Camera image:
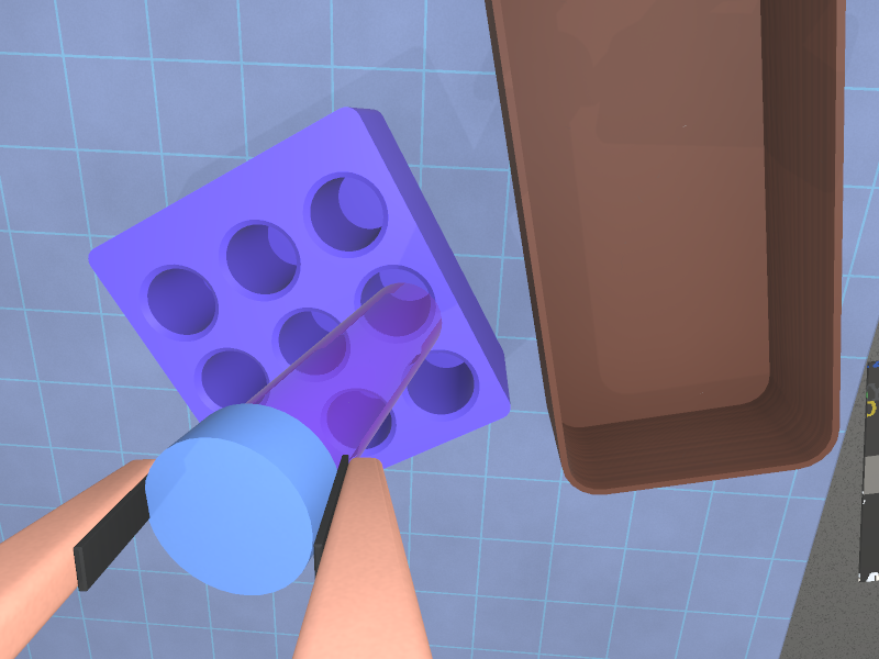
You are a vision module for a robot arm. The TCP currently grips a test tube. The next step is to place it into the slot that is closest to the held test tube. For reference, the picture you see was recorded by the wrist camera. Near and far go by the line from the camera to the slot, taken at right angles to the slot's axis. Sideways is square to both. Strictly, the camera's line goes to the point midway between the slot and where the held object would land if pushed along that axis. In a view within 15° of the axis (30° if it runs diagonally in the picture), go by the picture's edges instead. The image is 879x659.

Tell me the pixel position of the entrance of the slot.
(394, 304)

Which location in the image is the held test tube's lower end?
(405, 319)

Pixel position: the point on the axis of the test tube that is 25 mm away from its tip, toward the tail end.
(381, 345)

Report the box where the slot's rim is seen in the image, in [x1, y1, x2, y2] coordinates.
[359, 270, 430, 338]

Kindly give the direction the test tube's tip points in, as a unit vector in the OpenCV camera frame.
[0.22, -0.32, 0.92]

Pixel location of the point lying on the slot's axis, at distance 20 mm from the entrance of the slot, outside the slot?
(387, 322)

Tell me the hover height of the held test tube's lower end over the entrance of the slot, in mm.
19 mm

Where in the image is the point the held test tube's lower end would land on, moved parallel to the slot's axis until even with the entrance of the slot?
(411, 301)

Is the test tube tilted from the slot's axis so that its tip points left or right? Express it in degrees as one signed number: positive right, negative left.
+8.8

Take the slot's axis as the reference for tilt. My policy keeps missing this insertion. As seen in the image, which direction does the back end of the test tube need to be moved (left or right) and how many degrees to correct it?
Right, 8.8 degrees

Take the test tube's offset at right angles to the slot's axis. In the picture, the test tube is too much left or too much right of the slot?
Too much right

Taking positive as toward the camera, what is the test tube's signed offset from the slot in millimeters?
+3 mm
